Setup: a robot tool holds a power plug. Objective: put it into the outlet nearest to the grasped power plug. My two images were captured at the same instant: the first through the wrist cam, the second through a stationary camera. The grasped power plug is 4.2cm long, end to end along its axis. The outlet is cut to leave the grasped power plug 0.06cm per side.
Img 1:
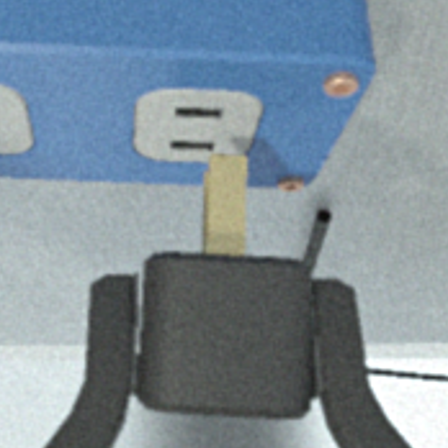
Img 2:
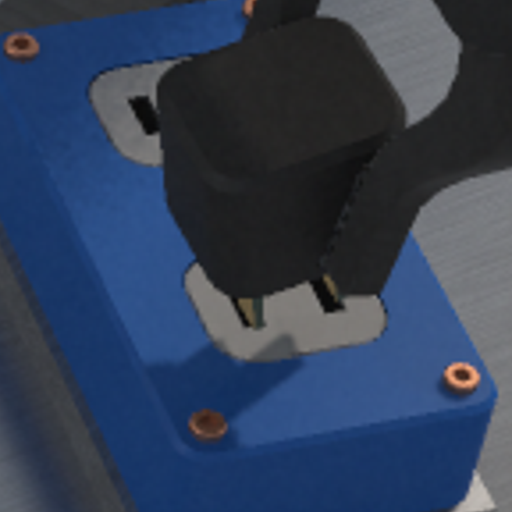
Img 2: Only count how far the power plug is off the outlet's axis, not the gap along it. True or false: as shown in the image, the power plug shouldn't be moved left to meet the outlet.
False
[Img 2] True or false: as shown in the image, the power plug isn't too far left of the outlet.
True
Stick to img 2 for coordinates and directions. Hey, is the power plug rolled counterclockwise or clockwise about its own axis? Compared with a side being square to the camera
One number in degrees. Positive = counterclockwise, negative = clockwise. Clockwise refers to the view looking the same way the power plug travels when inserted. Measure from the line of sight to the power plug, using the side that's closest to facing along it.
21
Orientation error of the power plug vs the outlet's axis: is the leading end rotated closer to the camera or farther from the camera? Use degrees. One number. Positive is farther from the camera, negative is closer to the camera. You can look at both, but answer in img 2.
5
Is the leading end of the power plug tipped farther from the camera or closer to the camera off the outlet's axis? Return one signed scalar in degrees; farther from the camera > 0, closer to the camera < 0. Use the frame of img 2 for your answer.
5
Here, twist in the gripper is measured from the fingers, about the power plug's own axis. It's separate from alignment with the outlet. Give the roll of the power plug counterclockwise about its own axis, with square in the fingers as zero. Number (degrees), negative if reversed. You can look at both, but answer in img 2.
0
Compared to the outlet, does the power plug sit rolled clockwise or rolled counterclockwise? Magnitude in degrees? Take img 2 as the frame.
Counterclockwise, 2 degrees
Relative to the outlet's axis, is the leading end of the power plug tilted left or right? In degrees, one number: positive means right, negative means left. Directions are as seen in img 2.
11
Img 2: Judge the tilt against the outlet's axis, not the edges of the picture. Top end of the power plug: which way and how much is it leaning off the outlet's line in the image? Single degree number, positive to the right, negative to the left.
-11°
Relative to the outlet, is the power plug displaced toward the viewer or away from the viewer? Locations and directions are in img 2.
Toward the viewer
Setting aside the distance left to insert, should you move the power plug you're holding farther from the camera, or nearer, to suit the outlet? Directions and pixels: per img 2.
Farther
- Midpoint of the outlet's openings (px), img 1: (195, 130)
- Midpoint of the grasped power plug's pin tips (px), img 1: (224, 163)
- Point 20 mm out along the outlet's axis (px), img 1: (195, 234)
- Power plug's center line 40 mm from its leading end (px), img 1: (218, 396)
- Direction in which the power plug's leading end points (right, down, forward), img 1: [0.06, -0.96, 0.26]
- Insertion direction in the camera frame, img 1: [0.03, -0.89, 0.46]
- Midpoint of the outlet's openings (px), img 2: (285, 299)
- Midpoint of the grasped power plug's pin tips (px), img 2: (292, 301)
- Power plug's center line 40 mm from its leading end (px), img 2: (281, 106)
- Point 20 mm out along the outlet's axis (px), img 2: (309, 200)
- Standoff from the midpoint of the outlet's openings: 5.5 mm
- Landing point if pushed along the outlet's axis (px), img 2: (285, 327)
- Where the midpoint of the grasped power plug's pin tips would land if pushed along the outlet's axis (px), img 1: (223, 136)
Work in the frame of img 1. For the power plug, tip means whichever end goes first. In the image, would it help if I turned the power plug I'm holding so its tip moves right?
No
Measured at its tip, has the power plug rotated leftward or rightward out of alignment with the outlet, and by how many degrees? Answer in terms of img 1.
Rightward, 2°
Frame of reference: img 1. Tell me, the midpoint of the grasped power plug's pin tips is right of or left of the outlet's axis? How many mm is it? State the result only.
Right, 5.1 mm
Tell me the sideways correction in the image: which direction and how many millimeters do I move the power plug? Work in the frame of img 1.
Left, 5.1 mm
